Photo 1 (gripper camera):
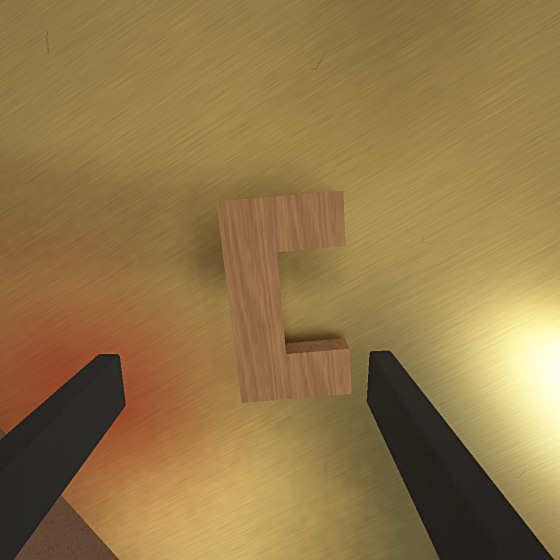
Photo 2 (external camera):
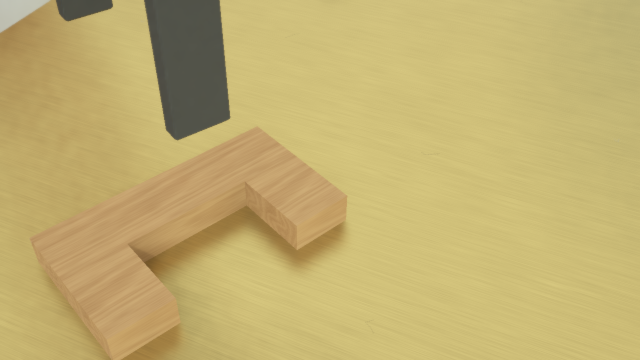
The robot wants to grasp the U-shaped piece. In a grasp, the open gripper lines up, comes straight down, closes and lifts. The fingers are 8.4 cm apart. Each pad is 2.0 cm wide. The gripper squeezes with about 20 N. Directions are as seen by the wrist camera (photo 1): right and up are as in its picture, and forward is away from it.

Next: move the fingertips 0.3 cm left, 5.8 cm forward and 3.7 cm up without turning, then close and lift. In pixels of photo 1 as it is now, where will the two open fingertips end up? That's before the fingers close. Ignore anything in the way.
(170, 274) and (332, 273)

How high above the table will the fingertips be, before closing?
1.7 cm

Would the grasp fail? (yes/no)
yes
